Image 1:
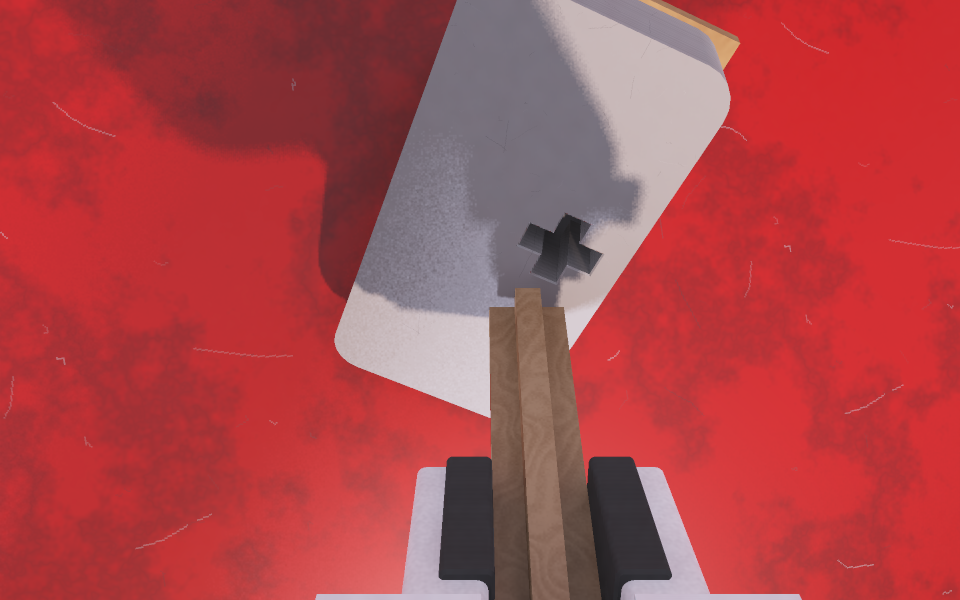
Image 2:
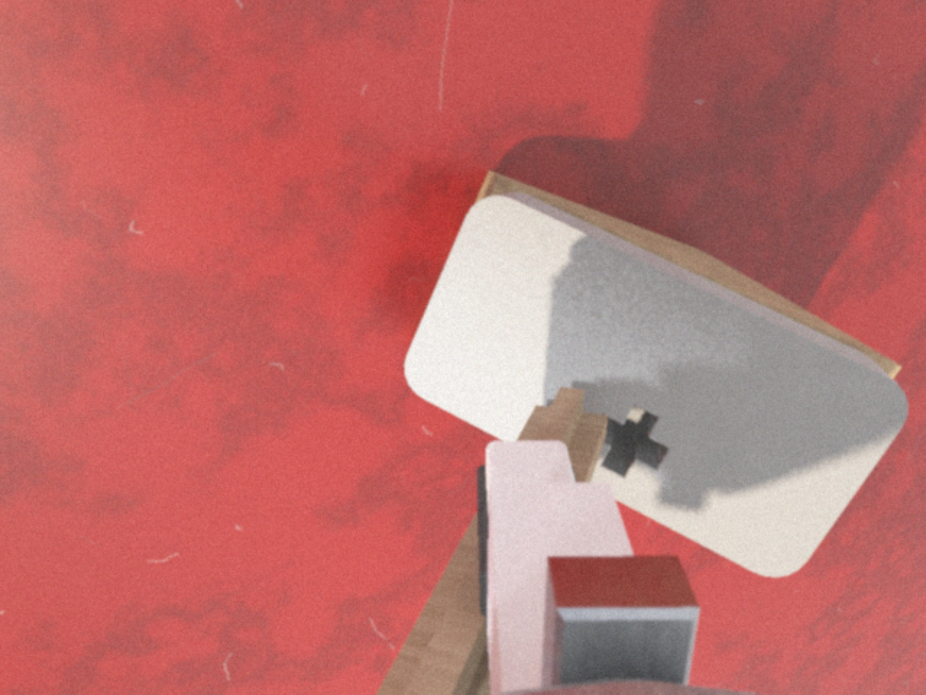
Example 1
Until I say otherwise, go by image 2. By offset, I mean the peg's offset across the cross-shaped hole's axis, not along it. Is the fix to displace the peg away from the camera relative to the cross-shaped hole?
Yes
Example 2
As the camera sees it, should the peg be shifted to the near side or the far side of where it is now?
the far side
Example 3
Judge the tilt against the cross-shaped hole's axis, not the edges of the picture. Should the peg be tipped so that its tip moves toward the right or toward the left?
Its tip should move toward the left.
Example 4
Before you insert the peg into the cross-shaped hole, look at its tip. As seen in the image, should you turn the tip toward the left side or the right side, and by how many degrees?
The left side, 3 degrees
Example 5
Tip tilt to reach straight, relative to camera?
9° away from the camera.
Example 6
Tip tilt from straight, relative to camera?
9° toward the camera.
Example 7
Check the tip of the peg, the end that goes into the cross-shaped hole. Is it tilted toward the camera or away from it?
Toward the camera
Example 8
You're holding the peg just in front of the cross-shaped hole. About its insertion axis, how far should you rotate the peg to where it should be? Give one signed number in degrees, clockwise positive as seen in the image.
+22°
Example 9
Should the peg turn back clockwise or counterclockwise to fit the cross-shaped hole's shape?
clockwise
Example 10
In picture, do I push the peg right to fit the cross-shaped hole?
Yes
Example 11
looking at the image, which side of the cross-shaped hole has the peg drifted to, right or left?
left
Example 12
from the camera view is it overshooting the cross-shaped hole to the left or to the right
to the left
